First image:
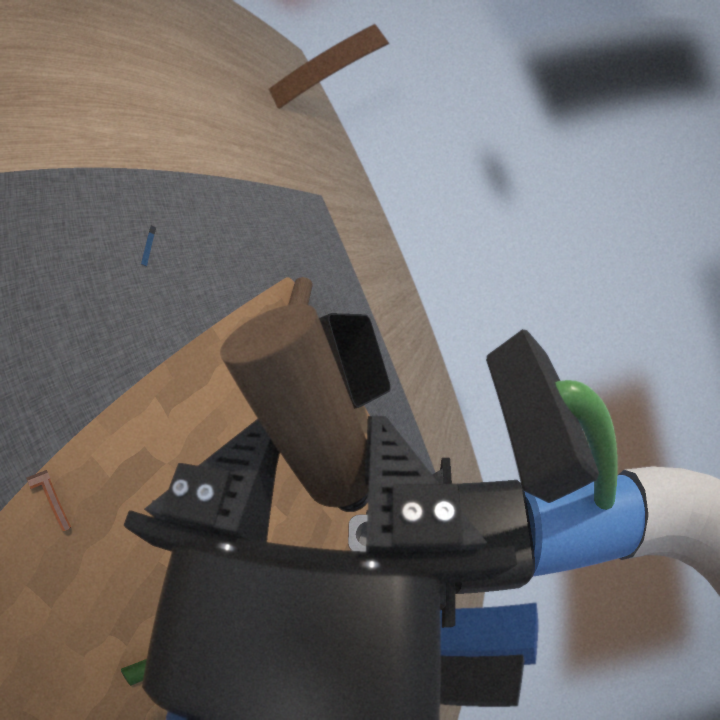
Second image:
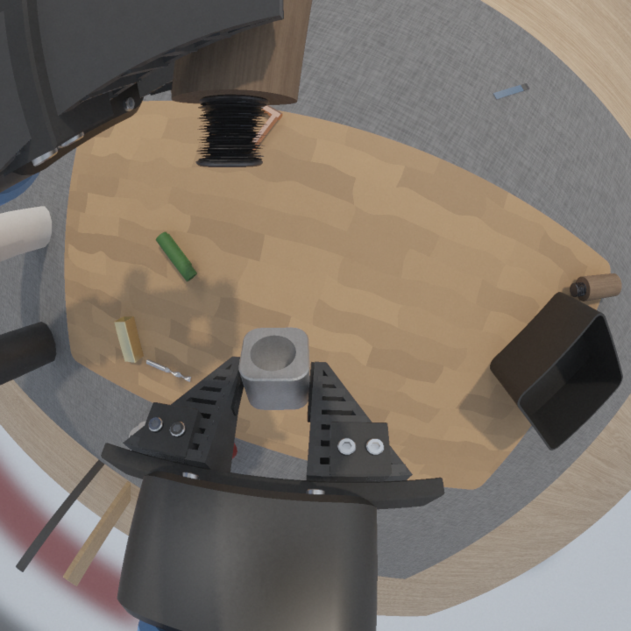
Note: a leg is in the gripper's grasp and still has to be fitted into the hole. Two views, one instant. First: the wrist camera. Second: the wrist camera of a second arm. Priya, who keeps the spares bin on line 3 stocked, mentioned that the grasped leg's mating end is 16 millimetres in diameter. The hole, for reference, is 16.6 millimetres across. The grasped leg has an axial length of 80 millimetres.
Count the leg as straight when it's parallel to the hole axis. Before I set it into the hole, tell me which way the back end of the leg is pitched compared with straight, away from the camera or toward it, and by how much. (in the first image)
Away from the camera by 9°

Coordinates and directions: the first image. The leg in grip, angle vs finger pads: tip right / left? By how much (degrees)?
16° right

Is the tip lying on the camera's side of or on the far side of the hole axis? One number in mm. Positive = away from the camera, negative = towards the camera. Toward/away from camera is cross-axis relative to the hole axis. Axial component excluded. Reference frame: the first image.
-5.3

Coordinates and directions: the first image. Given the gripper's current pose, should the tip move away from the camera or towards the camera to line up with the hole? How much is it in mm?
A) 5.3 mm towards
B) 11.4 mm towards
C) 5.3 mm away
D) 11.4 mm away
C

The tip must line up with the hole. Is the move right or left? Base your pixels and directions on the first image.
Right

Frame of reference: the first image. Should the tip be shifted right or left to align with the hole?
Right

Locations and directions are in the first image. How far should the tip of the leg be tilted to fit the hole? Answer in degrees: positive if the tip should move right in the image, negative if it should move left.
-6°

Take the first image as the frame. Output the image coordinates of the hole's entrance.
(369, 533)

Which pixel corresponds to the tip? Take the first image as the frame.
(352, 496)

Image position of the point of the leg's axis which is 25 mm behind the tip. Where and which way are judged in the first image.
(332, 460)

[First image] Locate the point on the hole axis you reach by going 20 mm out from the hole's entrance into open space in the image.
(365, 521)

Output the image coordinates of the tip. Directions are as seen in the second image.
(229, 164)

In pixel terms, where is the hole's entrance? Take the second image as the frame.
(272, 352)

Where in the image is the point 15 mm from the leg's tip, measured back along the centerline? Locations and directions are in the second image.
(234, 101)

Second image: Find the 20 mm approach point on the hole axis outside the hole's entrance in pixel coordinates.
(267, 310)

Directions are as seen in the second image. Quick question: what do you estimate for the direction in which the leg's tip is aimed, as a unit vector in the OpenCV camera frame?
[-0.12, 0.82, 0.56]

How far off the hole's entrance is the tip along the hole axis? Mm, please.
64.9 mm

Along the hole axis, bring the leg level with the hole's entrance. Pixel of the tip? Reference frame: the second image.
(257, 351)

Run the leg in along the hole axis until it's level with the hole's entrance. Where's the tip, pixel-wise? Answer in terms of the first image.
(369, 542)
